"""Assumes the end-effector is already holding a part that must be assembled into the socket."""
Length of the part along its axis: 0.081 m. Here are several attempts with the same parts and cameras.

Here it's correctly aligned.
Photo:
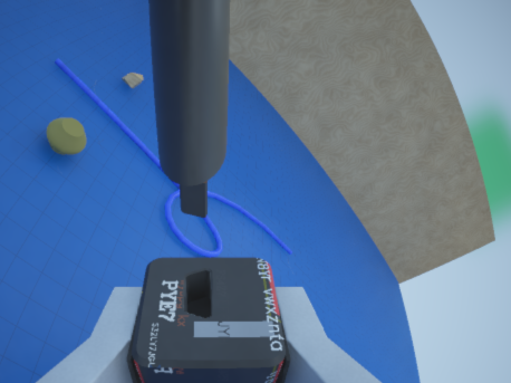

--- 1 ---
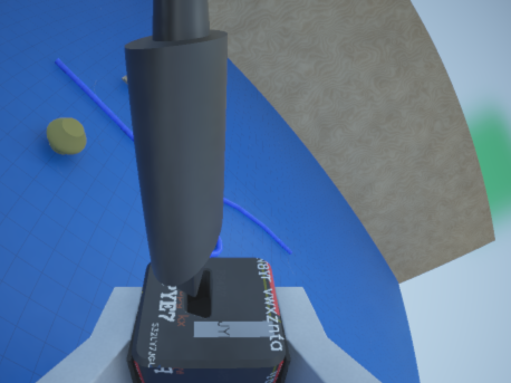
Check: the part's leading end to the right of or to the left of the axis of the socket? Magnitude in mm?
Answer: 1.2 mm left
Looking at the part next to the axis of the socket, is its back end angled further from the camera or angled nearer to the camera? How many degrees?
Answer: 0 deg
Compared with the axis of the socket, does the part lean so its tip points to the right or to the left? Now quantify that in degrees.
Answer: 0 deg
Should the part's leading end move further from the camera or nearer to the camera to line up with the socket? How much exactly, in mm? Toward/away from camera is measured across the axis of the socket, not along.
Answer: 6.4 mm further
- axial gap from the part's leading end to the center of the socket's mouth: 13.7 mm

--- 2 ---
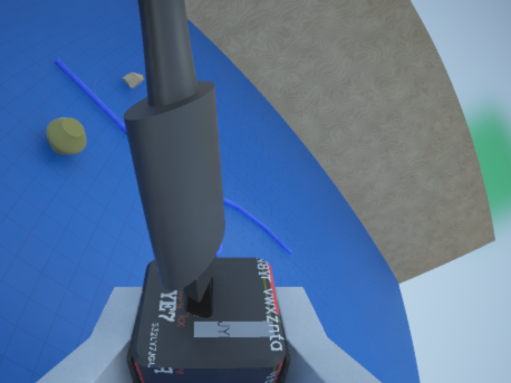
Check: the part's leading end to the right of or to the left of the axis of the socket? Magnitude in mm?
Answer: 0.7 mm right
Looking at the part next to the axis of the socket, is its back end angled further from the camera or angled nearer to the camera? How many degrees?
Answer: 3 deg further
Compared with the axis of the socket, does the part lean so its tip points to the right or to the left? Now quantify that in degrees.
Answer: 5 deg right
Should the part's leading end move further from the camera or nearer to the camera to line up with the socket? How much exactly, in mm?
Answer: 1.8 mm nearer
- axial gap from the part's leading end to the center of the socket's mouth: 1.9 mm

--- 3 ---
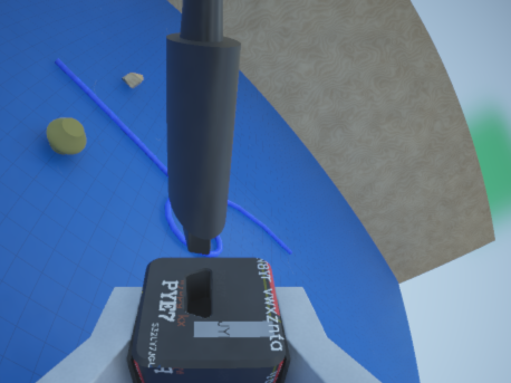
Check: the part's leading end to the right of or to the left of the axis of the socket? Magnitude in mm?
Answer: 0.3 mm left
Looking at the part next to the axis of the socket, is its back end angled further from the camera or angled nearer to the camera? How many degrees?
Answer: 0 deg
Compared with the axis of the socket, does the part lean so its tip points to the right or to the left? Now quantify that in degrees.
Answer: 2 deg left
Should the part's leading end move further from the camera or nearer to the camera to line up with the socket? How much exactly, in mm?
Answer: 6.9 mm nearer
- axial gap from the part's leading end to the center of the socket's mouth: 12.2 mm

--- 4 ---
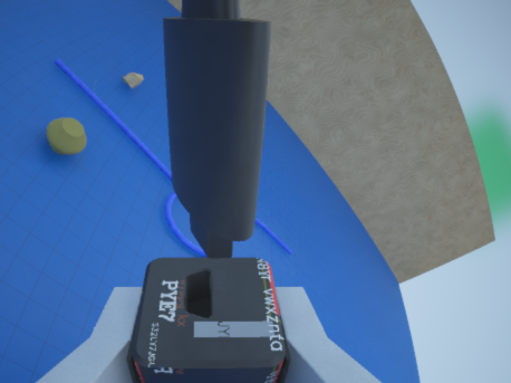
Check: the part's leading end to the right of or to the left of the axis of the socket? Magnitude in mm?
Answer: 2.8 mm right
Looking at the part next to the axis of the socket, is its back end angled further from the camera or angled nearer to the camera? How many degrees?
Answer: 0 deg
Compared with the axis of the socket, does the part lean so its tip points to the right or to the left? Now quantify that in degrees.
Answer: 0 deg
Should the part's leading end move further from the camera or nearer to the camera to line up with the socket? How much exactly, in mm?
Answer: 0.5 mm nearer
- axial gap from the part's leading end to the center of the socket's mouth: 16.2 mm
